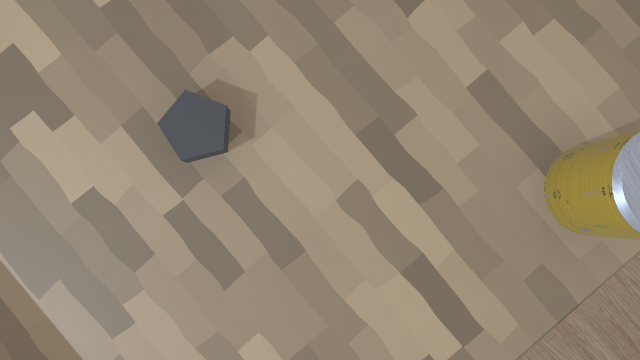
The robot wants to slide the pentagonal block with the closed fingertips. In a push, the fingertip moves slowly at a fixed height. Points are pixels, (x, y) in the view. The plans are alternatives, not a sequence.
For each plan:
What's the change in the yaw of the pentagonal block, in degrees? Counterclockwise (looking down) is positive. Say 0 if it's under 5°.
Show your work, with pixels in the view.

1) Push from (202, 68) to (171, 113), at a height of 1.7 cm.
Center of mass: (197, 127)
Looking along the push, its line passes 2.0 cm right of the center of mass.
Pushing on the right turns it counterclockwise.
Answer: 47

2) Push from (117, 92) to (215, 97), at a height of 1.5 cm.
Center of mass: (197, 127)
Looking along the push, its line passes 2.2 cm left of the center of mass.
Pushing on the left turns it clockwise.
Answer: -45
